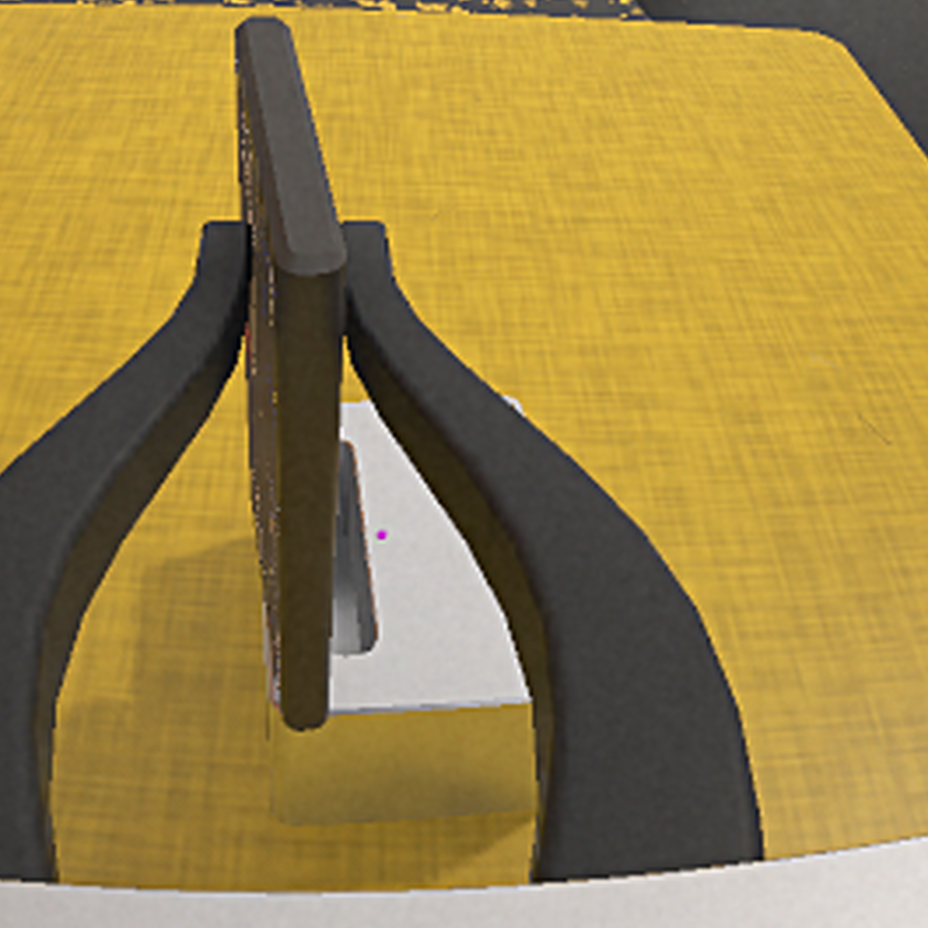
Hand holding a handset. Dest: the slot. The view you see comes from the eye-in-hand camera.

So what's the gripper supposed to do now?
Swing the handset's top 6° away from the viewer, pivoting on its leading end. Roll it 4° clockwise, as seen from its top. Move the handset 8 mm to the right and 19 mm away from the viewer. Then push it straight in.
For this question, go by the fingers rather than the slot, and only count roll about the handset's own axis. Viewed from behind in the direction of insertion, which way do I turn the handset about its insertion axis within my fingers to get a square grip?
Clockwise
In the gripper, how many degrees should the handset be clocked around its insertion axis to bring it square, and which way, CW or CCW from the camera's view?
7° CW
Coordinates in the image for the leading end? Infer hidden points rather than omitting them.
[286, 601]
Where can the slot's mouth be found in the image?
[337, 537]
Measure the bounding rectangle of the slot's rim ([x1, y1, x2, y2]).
[304, 438, 375, 653]
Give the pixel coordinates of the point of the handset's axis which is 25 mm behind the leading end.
[286, 509]
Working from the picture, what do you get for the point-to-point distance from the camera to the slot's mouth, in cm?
22.5 cm
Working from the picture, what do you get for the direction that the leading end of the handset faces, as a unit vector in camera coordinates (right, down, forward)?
[0.00, 0.79, 0.61]
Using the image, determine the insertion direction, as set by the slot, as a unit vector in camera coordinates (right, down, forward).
[-0.01, 0.85, 0.52]
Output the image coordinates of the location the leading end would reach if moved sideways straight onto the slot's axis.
[338, 520]
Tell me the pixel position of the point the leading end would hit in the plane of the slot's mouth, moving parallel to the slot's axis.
[286, 618]
